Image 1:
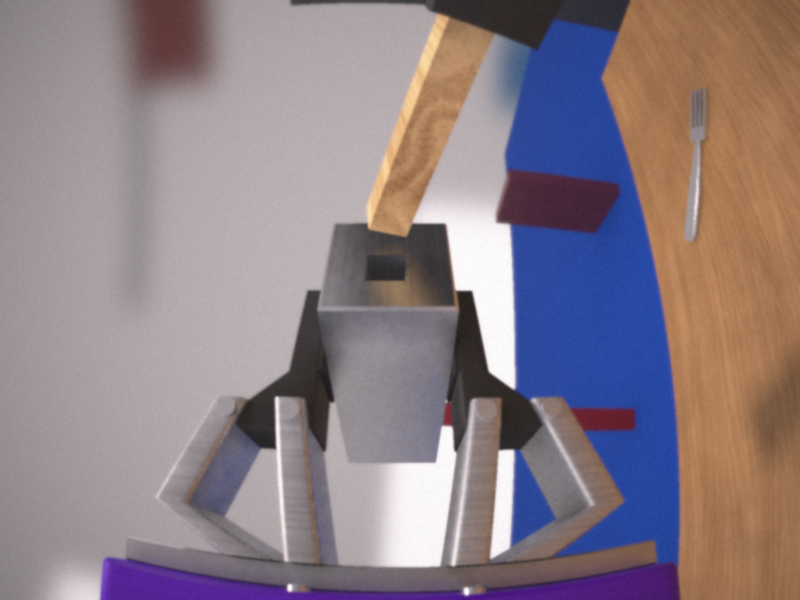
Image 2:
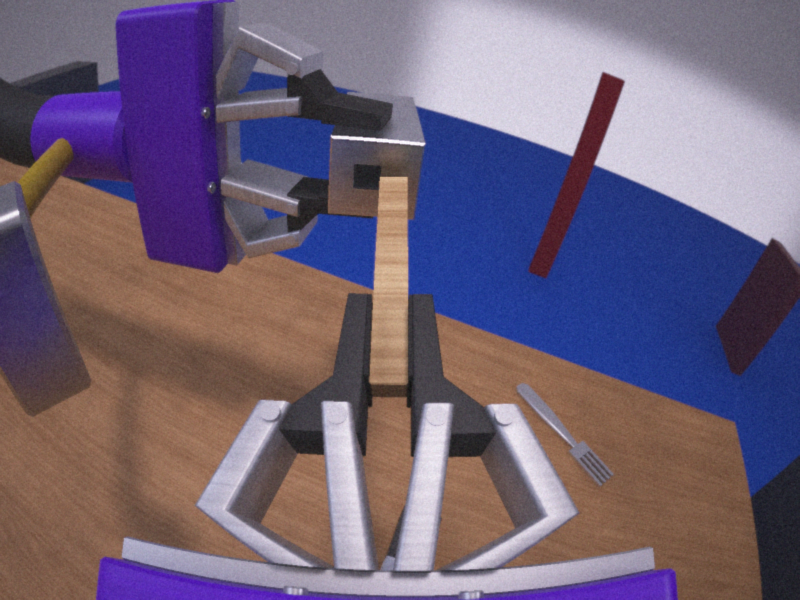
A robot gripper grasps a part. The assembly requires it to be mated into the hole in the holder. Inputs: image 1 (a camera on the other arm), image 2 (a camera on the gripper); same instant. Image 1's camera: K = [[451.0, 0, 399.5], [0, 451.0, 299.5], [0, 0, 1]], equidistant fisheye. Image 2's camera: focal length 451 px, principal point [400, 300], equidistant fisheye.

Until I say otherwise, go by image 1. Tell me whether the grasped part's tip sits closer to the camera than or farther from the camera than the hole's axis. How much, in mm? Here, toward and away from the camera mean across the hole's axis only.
farther, 9.6 mm
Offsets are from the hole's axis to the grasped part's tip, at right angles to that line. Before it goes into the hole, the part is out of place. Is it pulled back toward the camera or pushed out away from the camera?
Pushed out
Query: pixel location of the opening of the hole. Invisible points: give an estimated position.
[385, 267]
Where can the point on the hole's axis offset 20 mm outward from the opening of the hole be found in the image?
[383, 194]
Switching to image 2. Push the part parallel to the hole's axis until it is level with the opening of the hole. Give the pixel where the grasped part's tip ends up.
[393, 179]
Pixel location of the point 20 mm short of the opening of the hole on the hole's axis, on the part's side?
[364, 200]
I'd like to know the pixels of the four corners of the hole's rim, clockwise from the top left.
[354, 163], [381, 165], [379, 190], [352, 188]
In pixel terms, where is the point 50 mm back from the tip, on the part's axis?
[390, 307]
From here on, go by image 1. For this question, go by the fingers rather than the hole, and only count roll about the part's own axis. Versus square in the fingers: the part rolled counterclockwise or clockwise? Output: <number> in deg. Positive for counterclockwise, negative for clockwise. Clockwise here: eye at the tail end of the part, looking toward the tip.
0.0
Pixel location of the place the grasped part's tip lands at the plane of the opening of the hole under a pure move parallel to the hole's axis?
[386, 243]
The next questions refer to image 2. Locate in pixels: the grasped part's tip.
[393, 186]
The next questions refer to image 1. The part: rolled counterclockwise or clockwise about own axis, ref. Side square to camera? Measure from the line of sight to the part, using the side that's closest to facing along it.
counterclockwise
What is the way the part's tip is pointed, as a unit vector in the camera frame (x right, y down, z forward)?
[-0.32, 0.68, 0.66]
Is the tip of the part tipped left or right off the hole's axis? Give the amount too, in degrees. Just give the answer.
left, 18.4°
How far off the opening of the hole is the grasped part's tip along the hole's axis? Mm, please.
6.3 mm
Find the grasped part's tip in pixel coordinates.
[385, 222]
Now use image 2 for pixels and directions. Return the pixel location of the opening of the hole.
[366, 177]
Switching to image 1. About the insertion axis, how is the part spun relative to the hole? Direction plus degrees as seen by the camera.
CCW 6.0°
